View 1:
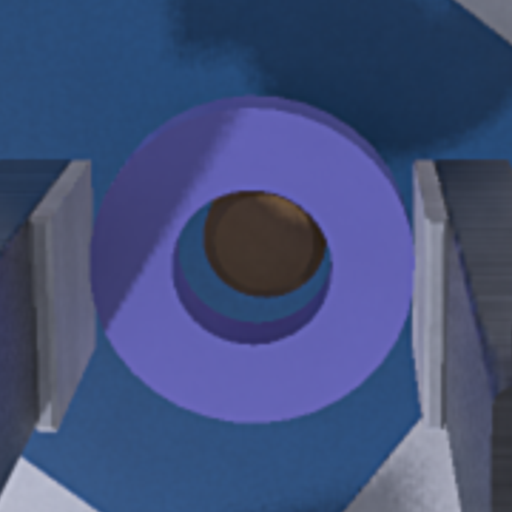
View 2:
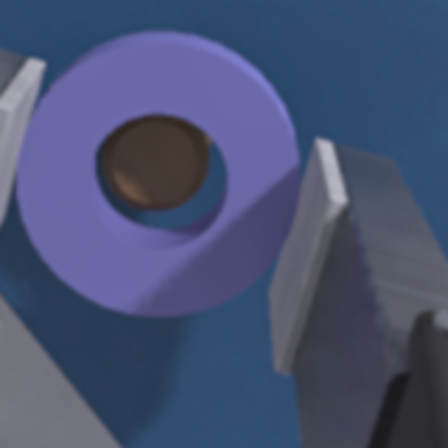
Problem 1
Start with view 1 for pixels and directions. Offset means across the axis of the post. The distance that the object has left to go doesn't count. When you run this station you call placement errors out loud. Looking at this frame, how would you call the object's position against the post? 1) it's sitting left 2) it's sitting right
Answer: 1
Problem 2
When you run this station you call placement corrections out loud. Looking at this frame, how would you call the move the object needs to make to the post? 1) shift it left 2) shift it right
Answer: 2
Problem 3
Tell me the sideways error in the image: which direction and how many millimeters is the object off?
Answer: Left, 1 mm
